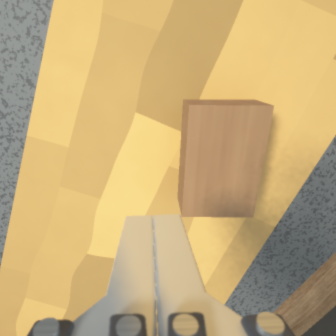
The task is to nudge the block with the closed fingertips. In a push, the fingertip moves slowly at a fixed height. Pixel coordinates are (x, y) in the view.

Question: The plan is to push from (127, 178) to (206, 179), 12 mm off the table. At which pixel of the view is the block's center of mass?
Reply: (218, 158)

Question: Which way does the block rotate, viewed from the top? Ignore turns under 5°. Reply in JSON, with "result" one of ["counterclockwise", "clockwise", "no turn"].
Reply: {"result": "counterclockwise"}
